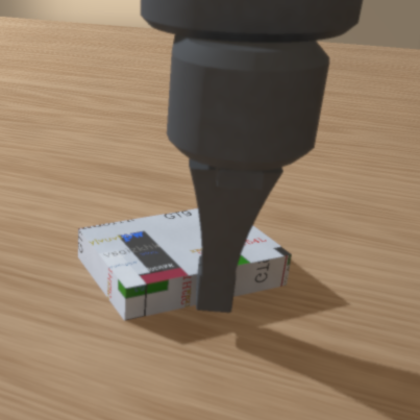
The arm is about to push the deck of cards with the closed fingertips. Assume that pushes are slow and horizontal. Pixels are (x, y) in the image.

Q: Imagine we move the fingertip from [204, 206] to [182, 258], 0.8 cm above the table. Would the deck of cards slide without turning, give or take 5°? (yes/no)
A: no
